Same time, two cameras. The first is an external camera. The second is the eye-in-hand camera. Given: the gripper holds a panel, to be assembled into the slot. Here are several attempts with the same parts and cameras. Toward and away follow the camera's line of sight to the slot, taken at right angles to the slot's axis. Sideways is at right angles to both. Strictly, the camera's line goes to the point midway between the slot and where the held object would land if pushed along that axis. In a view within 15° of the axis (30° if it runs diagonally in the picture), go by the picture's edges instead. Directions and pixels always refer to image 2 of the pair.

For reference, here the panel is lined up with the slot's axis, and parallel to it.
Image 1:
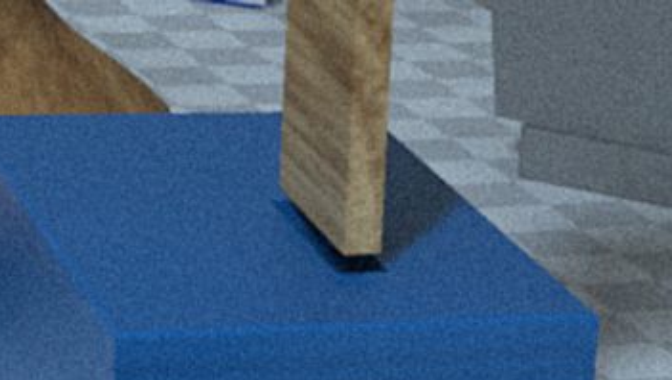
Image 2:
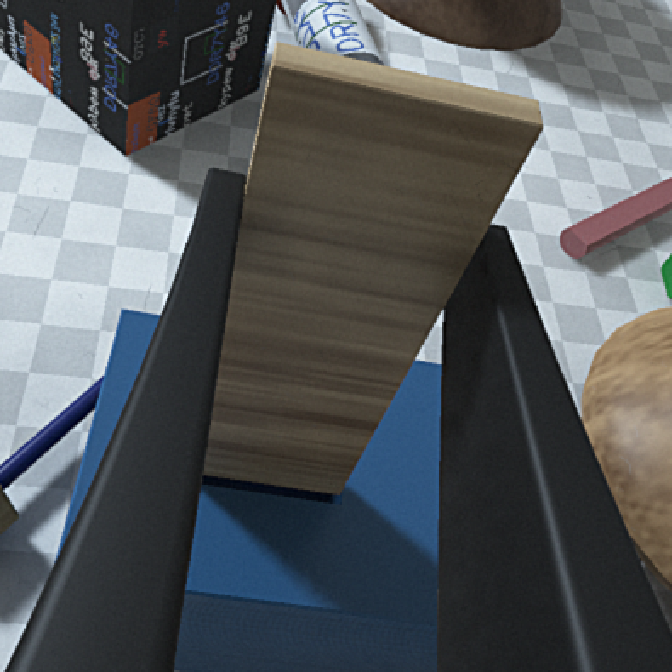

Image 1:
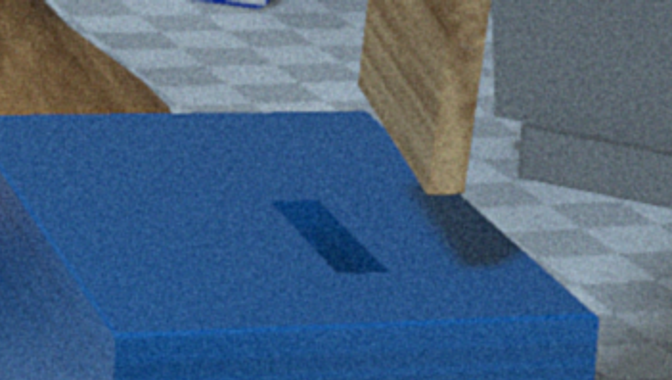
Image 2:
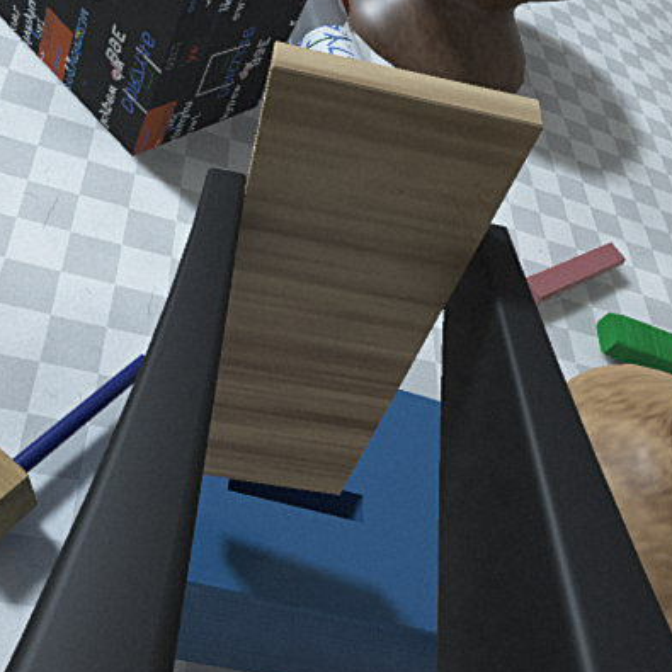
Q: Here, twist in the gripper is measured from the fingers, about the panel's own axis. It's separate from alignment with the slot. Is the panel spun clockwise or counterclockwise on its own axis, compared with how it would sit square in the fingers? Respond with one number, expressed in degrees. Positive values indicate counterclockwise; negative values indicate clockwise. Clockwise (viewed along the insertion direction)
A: 0

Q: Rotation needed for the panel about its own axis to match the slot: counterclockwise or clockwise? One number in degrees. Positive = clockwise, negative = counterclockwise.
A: 0
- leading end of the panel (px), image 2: [265, 473]
